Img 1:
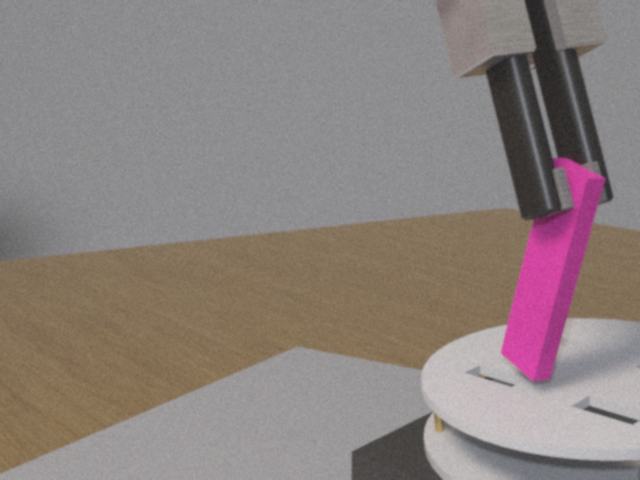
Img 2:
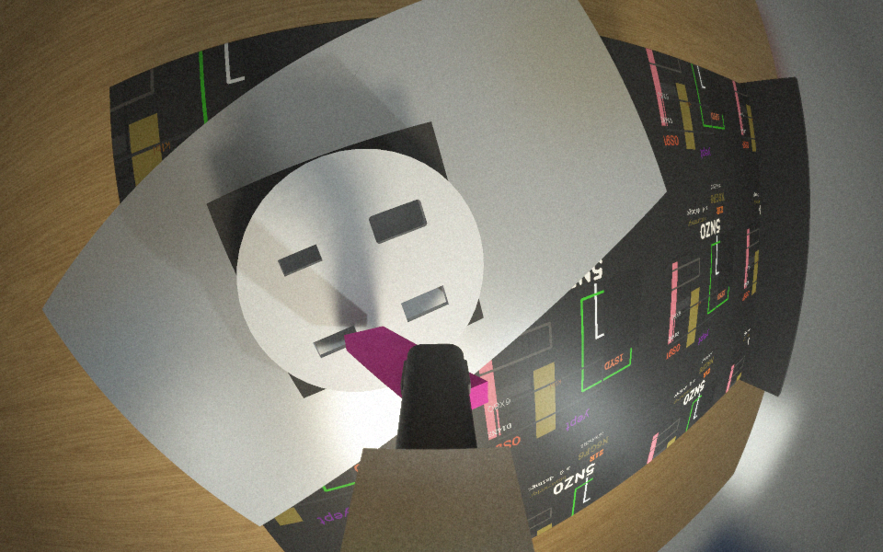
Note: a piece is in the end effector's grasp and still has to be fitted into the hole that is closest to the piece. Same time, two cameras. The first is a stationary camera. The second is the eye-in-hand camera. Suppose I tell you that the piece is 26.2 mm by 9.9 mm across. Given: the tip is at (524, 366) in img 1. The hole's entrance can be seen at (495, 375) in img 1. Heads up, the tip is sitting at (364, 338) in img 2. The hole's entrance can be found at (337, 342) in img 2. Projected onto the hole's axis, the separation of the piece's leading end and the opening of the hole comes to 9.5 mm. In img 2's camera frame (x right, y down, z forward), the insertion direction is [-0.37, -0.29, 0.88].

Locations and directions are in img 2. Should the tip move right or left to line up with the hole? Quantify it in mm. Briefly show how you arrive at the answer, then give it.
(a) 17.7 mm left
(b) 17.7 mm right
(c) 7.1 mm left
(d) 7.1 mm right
Tip at (364, 338), hole at (337, 342)
Gap along the axis ≈ 9.5 mm
Pushed straight in, it lands at (362, 331)
Its miss has a component of 27.3 px right
Scale that way ≈ 1.54 px/mm
Offset = 27.3 / 1.54 = 17.7 mm
Final answer: a
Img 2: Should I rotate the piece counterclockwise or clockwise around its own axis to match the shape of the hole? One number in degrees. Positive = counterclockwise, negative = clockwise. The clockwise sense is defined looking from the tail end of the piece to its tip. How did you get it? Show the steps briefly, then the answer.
Across its tip, its midline runs from (345, 342) to (383, 333)
Matched to the hole, that would run from (346, 348) to (382, 327)
So it's rolled about 16° clockwise
Final answer: 16
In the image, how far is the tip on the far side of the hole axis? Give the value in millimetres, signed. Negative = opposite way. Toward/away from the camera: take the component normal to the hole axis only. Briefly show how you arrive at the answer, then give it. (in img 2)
Img 2: tip at (364, 338), hole at (337, 342)
Img 1: tip at (524, 366), hole at (495, 375)
Let g be the gap along the axis, d the offset away from img 2's camera, and s the offset to the right in img 2
s ≈ 17.7 mm
In img 2 it looks 1.5 mm out along the axis: 0.46 g + 0.89 d - 0.08 s = 1.5
In img 1 it looks 4.5 mm out along the axis: 0.92 g - 0.27 d - 0.27 s = 4.5
Solving: g = 9.6 mm, d = -1.7 mm
Final answer: -1.7
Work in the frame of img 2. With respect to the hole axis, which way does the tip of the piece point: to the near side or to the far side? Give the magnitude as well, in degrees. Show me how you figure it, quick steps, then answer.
Tip at (364, 338)
30 mm back along its center line: (385, 352)
If it were straight, that would be at (375, 361)
The difference has a component of 4.7 px to the near side
At about 1.56 px/mm, that's 4.7 / 1.56 = 3.0 mm
Its tail end leans asin(3.0 / 30) = 6° that way, so its tip points to the far side
Final answer: 6° to the far side
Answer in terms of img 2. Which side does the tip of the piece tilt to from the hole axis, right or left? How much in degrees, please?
14° left
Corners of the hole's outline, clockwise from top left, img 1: (464, 372), (480, 365), (527, 378), (511, 387)
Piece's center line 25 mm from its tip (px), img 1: (537, 318)
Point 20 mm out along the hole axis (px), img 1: (494, 337)
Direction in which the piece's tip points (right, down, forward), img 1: [-0.15, 0.92, 0.37]
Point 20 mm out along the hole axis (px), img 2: (340, 357)
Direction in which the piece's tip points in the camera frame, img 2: [-0.55, -0.12, 0.82]
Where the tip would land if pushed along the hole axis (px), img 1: (525, 384)
